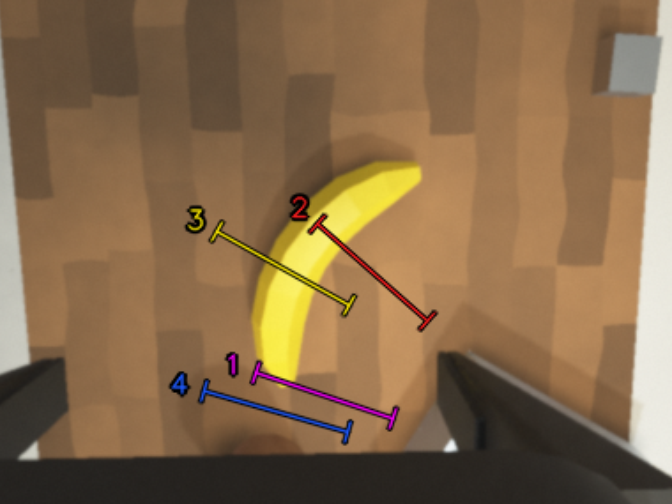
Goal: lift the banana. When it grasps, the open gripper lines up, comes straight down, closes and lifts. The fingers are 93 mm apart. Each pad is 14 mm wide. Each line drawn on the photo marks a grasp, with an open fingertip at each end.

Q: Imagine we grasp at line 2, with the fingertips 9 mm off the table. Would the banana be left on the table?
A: Yes
